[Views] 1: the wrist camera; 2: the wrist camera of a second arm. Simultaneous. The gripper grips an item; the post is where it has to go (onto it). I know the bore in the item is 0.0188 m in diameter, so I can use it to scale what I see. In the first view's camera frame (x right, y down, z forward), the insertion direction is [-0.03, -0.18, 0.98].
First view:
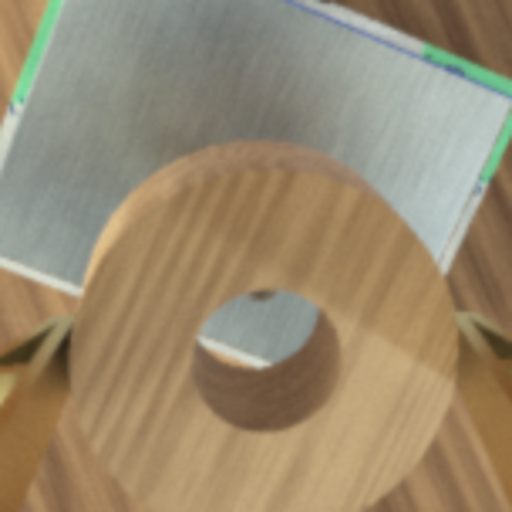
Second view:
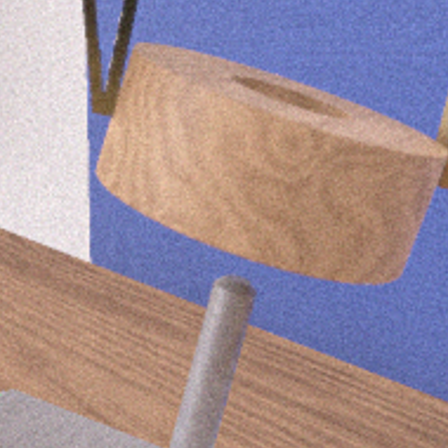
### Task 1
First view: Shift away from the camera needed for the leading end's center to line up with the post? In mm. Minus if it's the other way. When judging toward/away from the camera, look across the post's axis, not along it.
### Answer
-0.1
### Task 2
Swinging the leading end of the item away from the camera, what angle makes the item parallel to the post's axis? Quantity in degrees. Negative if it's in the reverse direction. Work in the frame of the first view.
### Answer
+1.3
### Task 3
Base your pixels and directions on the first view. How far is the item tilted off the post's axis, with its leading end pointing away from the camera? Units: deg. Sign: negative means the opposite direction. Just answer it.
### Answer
-1.3
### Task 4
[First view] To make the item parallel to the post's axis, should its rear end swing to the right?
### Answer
No
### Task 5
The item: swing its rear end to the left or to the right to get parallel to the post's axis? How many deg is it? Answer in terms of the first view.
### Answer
3.8° left
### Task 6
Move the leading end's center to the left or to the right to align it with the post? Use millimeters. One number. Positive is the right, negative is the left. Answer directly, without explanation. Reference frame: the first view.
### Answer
+0.8
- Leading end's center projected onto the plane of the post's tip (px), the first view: [253, 284]
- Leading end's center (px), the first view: [254, 306]
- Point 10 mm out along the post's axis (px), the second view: [254, 217]
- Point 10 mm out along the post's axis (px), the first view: [260, 306]
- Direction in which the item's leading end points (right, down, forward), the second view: [-0.31, 0.91, 0.27]
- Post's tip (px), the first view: [258, 284]
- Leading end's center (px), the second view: [249, 217]
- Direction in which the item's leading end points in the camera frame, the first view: [-0.09, -0.19, 0.98]
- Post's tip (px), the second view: [237, 279]
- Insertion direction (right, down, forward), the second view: [-0.24, 0.93, 0.26]
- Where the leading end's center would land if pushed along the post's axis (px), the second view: [232, 278]
